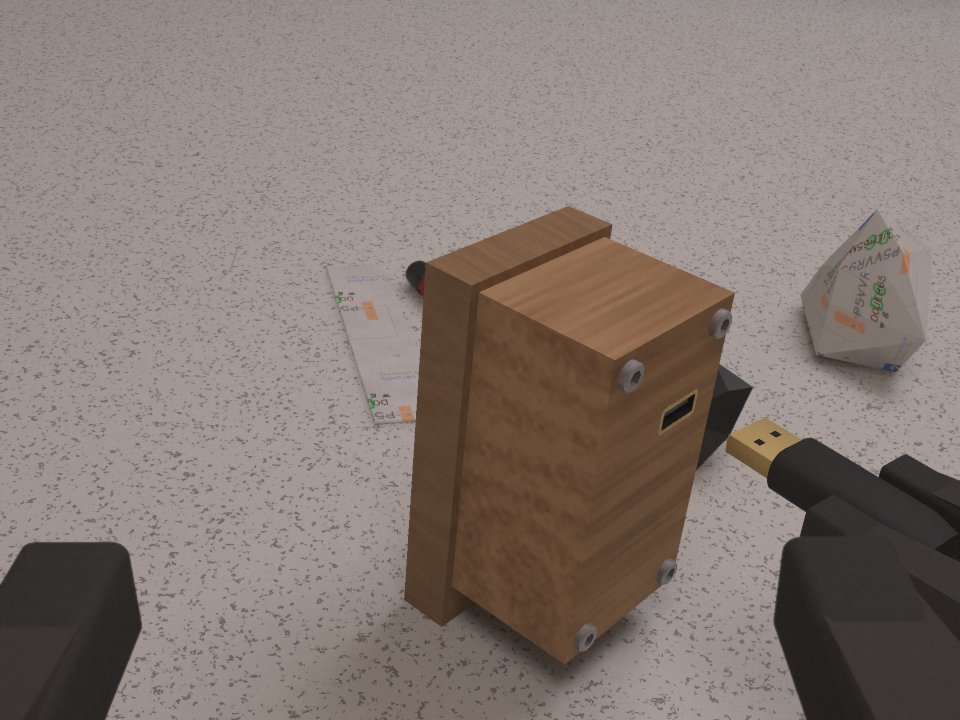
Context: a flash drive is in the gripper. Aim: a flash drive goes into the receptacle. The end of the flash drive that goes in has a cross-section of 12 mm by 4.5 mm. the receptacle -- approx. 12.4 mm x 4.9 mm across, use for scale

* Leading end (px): (744, 433)
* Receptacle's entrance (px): (678, 411)
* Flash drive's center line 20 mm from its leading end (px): (820, 481)

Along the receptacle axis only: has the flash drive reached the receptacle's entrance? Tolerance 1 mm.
No
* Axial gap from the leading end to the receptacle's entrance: 17 mm
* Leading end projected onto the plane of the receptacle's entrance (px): (679, 401)

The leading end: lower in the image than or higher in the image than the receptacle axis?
Higher

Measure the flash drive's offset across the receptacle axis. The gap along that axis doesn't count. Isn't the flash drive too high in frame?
Yes

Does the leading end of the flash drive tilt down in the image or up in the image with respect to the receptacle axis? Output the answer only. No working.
Up

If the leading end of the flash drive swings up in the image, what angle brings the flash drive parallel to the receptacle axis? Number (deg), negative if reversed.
-5

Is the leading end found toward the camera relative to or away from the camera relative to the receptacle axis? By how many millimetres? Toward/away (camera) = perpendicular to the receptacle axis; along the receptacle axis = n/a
2 mm toward

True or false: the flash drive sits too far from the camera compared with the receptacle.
False

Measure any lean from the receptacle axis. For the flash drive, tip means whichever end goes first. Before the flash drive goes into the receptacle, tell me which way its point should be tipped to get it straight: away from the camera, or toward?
Toward
